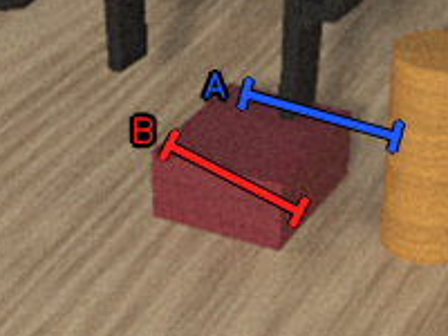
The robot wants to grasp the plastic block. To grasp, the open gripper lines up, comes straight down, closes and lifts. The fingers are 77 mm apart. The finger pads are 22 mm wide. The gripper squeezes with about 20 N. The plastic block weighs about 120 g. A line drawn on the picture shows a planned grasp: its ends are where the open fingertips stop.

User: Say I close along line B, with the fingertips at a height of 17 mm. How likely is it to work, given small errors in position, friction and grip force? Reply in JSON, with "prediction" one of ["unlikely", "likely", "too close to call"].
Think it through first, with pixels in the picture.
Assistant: Open fingertips: (169, 145) and (299, 212)
Way in: clear.
The fingers overlap it by 14 mm from their tips.
Width at the pads: 67 mm
Once gripped, the pads press on it about 10° from head-on.
Weight: about 120 g
Center of mass: (252, 163), 19 mm horizontally from the middle of where it's gripped
The pads can hold that.
Answer: {"prediction": "likely"}
